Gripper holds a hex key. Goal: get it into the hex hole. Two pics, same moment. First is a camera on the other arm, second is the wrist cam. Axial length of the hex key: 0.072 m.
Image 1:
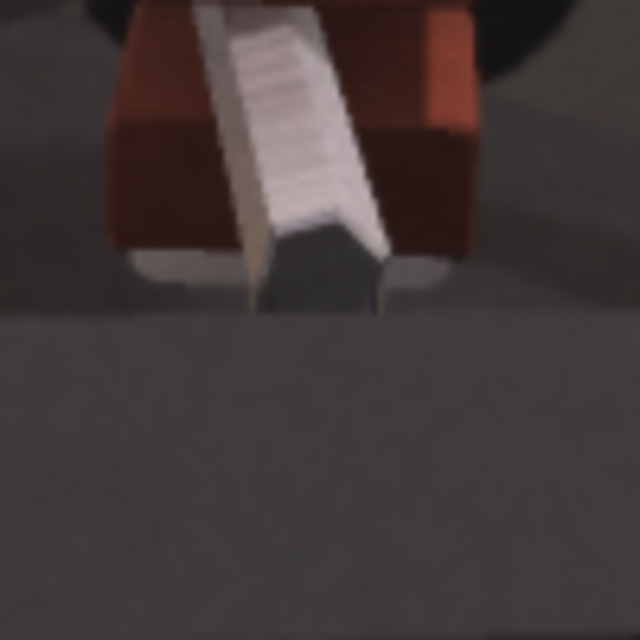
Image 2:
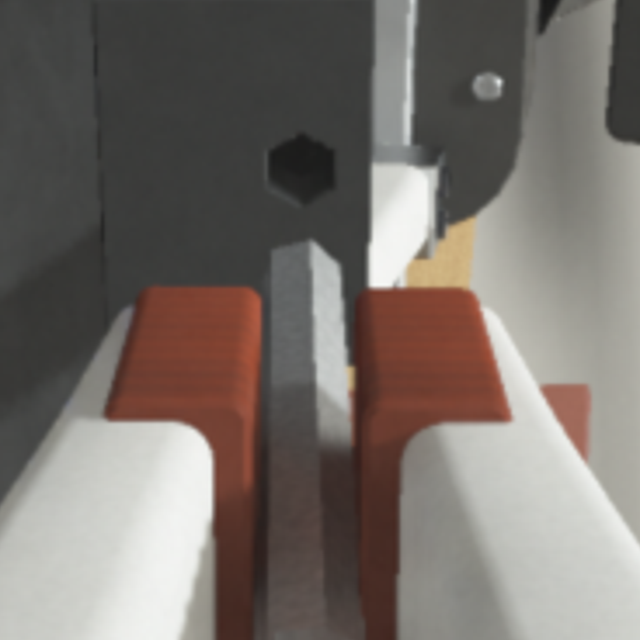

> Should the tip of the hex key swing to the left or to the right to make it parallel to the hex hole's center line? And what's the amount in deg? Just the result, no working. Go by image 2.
0 deg

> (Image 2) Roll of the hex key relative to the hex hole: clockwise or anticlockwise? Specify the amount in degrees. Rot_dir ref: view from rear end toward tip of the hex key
15 deg clockwise

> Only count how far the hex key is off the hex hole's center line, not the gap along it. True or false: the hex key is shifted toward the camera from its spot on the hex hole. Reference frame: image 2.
False

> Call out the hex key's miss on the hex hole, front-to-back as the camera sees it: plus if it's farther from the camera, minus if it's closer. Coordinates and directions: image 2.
+2 mm

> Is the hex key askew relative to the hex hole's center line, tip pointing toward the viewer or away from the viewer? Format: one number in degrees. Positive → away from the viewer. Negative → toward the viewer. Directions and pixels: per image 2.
-1

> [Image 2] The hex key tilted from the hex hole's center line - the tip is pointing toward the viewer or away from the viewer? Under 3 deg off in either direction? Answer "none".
none

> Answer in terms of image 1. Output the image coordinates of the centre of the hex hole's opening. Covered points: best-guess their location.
[410, 458]

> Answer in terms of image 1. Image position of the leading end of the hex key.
[321, 275]

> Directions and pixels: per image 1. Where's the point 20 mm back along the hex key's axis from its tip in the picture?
[288, 145]

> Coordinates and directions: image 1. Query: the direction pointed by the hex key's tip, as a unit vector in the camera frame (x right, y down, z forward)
[0.11, 0.44, -0.89]

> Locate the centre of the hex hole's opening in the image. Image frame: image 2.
[300, 170]

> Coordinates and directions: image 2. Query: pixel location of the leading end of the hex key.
[300, 273]

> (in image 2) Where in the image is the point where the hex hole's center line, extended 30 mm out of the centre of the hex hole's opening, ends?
[301, 278]

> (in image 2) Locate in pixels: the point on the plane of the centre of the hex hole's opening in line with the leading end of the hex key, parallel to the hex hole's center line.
[300, 189]

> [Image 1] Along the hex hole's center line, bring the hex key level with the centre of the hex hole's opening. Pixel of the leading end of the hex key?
[362, 459]

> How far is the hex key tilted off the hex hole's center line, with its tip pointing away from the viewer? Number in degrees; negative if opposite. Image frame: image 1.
1

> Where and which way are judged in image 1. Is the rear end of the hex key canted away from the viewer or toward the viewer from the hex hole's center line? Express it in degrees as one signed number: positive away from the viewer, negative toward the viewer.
-1

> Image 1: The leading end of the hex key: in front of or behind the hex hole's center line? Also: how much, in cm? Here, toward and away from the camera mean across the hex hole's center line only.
0.0 cm

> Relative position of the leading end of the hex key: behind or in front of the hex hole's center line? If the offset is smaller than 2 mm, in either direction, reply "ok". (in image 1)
ok
